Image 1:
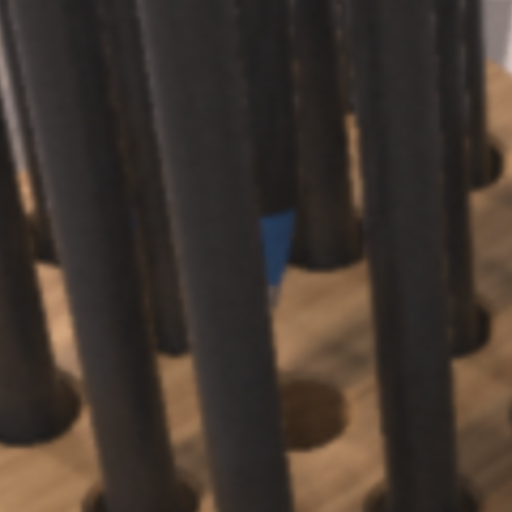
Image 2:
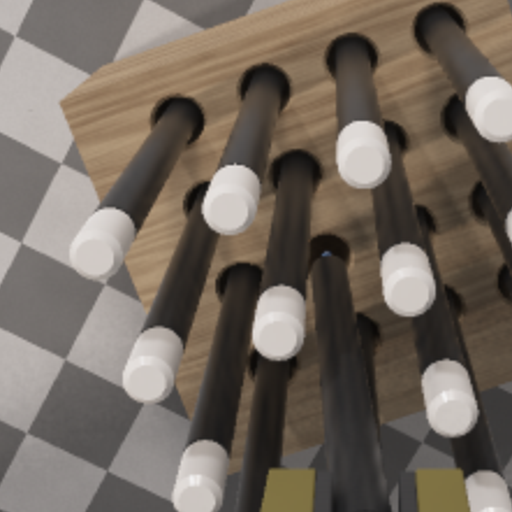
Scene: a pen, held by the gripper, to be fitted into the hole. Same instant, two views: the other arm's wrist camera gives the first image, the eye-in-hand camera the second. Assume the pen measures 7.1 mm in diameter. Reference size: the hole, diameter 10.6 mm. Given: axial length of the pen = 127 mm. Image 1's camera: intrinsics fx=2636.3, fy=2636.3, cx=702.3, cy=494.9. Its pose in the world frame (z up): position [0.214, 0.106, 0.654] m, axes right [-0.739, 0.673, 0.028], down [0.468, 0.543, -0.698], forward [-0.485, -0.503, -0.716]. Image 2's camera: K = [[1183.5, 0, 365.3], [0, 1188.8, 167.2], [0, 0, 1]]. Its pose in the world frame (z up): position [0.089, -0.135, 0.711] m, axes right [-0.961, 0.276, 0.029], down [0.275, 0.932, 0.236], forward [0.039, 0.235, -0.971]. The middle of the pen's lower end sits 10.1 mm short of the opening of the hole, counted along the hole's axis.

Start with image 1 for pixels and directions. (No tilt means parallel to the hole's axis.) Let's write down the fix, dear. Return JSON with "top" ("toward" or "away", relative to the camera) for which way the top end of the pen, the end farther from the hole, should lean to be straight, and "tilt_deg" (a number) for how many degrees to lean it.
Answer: {"top": "toward", "tilt_deg": 2}

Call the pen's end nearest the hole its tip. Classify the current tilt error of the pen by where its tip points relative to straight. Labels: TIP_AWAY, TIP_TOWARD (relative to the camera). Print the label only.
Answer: TIP_TOWARD

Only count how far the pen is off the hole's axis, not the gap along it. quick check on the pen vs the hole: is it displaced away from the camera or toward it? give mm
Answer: away from the camera, 4.5 mm

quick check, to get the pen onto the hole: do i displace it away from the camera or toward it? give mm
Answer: toward the camera, 4.5 mm

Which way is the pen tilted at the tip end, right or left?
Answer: Left

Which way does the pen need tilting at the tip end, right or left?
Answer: Right
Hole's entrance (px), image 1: (298, 410)
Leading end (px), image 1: (274, 307)
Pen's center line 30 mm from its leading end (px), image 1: (255, 52)
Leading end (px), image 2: (326, 252)
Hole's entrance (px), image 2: (326, 258)
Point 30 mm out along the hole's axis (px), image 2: (326, 307)
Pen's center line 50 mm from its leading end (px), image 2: (337, 337)
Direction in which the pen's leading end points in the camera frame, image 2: [-0.07, -0.21, 0.98]
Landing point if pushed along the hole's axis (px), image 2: (326, 238)
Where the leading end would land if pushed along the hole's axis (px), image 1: (283, 381)

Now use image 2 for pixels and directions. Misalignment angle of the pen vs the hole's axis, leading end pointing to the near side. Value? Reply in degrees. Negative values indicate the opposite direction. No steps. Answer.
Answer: -2

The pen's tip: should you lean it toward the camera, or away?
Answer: toward
